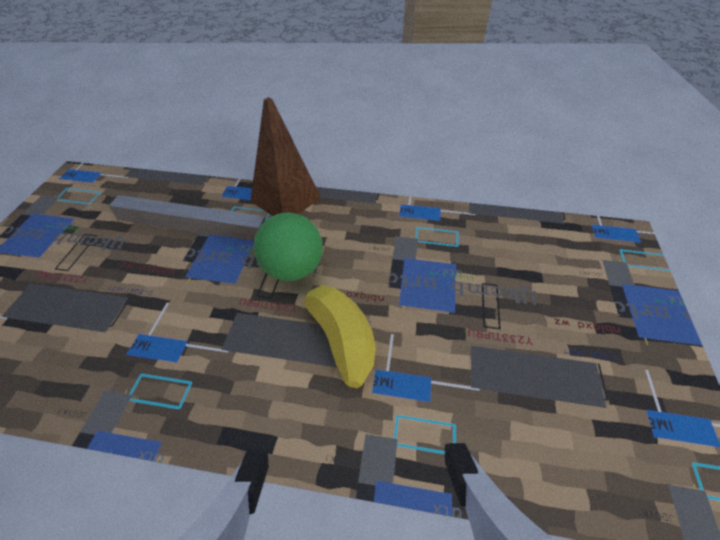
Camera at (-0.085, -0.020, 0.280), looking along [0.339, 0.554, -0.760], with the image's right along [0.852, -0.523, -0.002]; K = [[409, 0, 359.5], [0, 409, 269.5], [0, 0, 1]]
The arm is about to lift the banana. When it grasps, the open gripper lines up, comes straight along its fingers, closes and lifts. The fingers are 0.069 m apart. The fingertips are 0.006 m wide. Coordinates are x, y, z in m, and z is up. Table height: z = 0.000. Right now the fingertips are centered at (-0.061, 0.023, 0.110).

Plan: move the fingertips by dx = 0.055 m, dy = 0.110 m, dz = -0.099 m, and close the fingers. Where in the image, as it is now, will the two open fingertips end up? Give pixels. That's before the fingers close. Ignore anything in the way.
(299, 328) and (389, 326)

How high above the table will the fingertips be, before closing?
0.011 m

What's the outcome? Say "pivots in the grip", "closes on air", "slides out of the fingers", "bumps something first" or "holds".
holds
